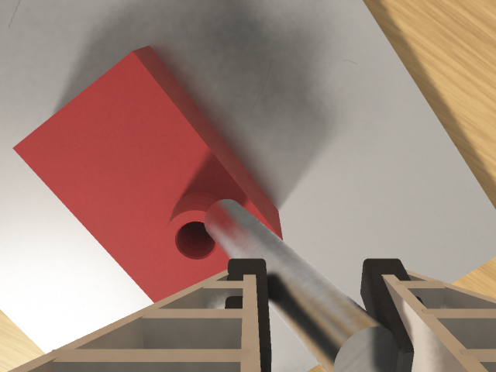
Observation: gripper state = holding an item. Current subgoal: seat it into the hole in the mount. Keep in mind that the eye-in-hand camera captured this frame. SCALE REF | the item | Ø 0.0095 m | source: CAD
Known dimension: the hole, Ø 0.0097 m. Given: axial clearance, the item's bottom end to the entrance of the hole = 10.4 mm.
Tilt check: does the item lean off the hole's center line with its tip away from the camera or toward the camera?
away

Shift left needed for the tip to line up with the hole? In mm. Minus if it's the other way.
5.7

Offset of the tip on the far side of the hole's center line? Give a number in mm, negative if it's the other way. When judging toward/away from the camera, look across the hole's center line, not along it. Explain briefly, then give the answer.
Tip at (224, 219), hole at (196, 240)
Gap along the axis ≈ 10.4 mm
Pushed straight in, it lands at (226, 203)
Its miss has a component of 41.5 px toward the camera
Scale that way ≈ 3.81 px/mm
Offset = 41.5 / 3.81 = 10.9 mm
So: -10.9

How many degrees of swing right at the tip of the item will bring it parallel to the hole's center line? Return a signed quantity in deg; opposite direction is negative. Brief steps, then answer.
Tip at (224, 219)
50 mm back along its center line: (344, 338)
If it were straight, that would be at (208, 364)
The difference has a component of 131.4 px right
At about 7.48 px/mm, that's 131.4 / 7.48 = 17.6 mm
Its back end leans asin(17.6 / 50) = 21° that way, so its tip points left
So: 21

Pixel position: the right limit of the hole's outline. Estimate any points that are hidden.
(215, 243)

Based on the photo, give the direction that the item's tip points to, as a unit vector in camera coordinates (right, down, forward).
[-0.36, -0.26, 0.89]

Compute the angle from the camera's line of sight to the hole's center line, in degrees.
25°
